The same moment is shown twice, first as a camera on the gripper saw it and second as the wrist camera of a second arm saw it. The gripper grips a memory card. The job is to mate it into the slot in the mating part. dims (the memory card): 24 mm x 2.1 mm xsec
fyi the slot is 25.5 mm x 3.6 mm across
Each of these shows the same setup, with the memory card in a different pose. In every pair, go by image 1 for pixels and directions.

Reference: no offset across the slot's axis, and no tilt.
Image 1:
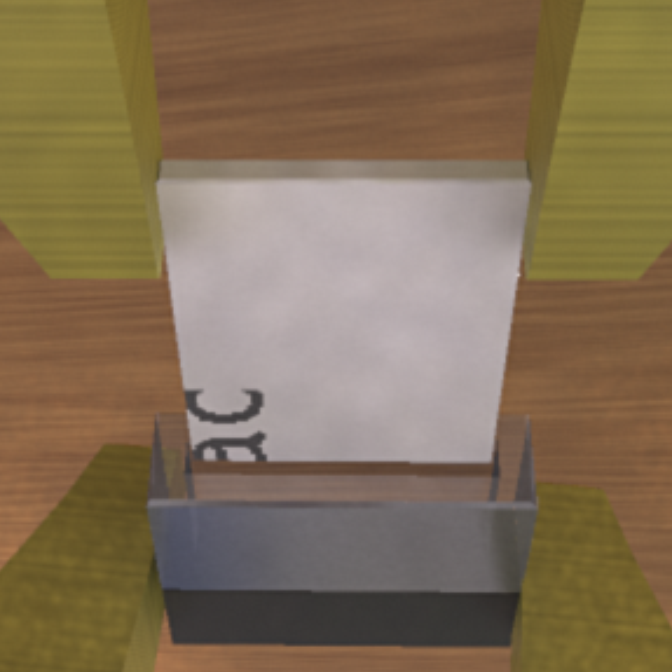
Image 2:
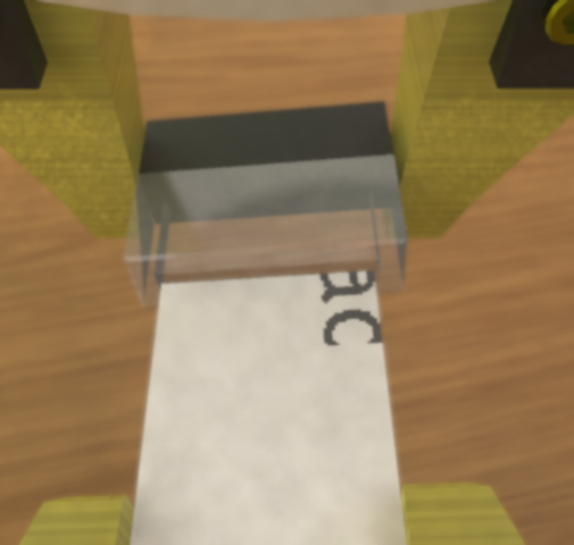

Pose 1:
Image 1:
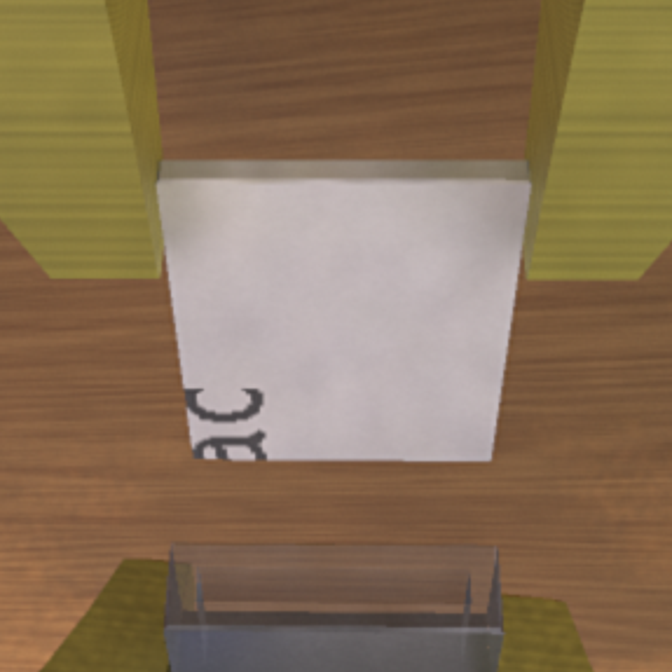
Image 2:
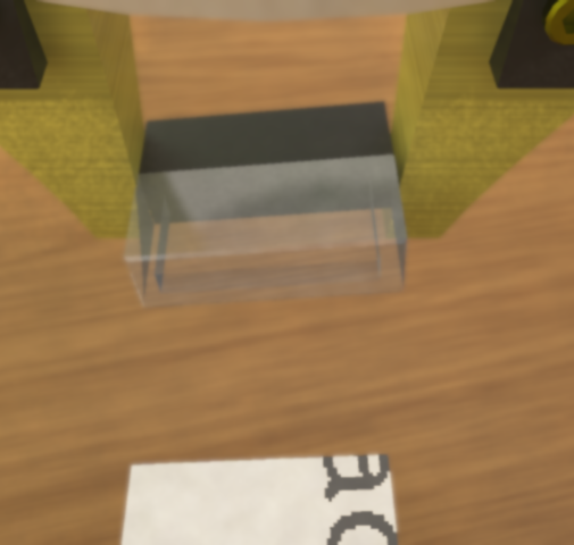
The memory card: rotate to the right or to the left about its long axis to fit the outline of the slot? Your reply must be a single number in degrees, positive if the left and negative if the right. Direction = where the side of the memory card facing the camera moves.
0

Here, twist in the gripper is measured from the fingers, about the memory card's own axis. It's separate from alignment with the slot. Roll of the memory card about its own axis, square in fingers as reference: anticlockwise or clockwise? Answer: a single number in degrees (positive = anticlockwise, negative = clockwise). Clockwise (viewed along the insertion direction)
0
